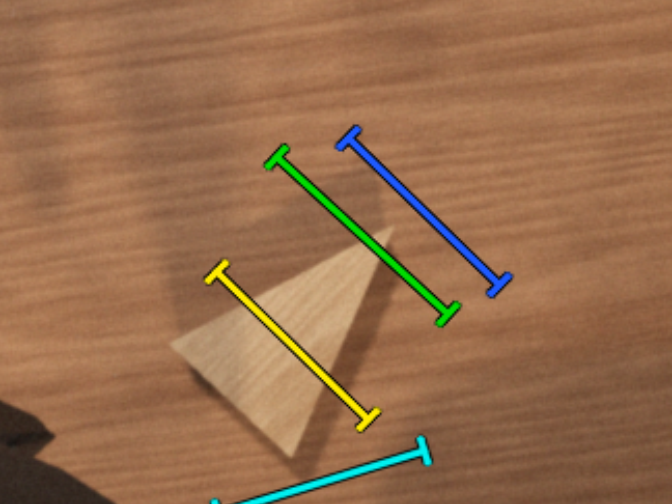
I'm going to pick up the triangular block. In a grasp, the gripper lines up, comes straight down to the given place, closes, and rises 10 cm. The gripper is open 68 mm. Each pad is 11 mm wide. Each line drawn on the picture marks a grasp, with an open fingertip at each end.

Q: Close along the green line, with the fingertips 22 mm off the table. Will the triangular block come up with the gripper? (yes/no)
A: no
